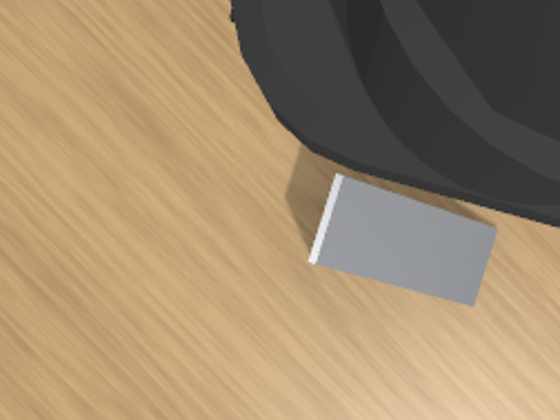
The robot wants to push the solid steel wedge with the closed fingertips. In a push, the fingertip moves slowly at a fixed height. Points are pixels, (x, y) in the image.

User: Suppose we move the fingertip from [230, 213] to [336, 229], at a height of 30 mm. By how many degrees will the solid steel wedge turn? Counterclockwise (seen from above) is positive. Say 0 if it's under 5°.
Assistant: 0
